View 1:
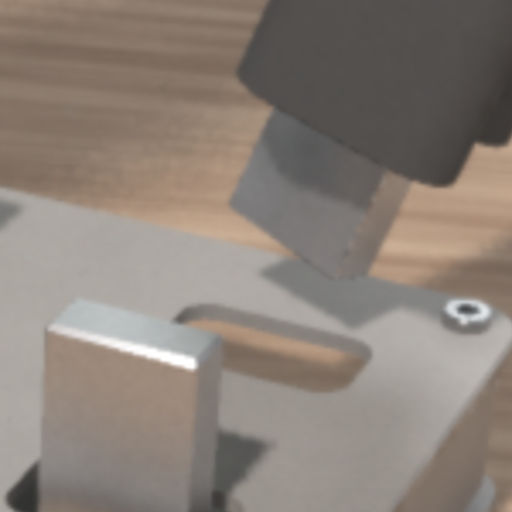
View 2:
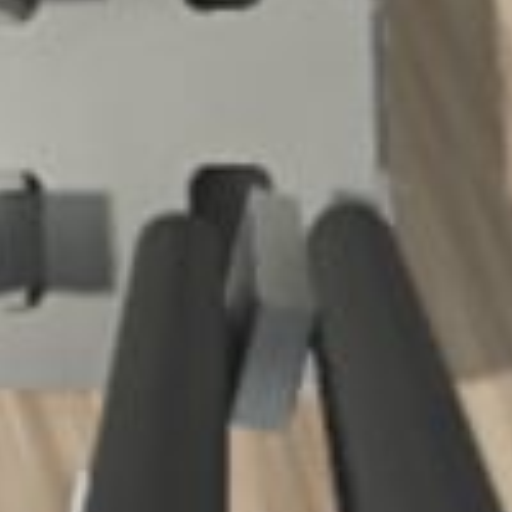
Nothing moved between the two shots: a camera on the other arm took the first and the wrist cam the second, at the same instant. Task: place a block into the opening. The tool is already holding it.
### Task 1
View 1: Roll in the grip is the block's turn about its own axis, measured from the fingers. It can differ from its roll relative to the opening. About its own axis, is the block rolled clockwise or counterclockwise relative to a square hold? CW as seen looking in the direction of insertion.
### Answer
Clockwise

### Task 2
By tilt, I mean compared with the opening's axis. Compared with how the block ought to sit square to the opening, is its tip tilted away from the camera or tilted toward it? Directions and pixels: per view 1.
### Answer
Toward it

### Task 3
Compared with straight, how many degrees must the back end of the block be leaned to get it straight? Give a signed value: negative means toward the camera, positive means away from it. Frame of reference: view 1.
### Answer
-6°

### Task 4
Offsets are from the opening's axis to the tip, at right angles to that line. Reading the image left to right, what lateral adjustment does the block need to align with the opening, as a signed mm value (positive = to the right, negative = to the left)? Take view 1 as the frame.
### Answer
-2.2 mm

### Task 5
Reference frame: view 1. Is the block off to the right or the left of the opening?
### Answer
It's off to the right.

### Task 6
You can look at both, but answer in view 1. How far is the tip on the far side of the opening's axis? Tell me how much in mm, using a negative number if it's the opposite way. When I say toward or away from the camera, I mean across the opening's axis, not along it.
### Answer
+5.6

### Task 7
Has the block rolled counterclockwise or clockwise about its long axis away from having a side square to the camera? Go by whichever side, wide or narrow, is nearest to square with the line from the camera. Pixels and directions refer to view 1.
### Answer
Clockwise

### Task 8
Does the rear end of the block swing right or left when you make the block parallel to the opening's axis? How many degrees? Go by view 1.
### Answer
Left, 19°

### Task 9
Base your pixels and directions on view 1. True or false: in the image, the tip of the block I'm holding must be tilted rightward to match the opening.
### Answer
True

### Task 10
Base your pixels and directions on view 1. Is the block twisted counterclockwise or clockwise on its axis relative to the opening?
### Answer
Clockwise

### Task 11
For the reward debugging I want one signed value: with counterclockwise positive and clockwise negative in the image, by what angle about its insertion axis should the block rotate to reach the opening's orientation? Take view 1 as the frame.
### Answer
17°
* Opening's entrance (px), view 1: (263, 347)
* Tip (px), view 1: (295, 242)
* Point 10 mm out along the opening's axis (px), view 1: (271, 256)
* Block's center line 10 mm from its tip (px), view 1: (338, 154)
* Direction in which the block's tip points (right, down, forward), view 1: [-0.37, 0.80, 0.46]
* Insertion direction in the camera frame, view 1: [-0.03, 0.83, 0.55]
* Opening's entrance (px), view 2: (231, 237)
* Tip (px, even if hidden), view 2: (261, 243)
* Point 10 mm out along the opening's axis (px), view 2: (214, 242)
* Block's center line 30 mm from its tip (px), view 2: (269, 339)
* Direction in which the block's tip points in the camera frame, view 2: [0.09, -0.21, 0.97]
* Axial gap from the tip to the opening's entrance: 9.0 mm
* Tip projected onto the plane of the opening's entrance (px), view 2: (274, 239)
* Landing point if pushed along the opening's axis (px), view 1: (288, 322)

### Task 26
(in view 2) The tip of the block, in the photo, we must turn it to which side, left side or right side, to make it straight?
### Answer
right
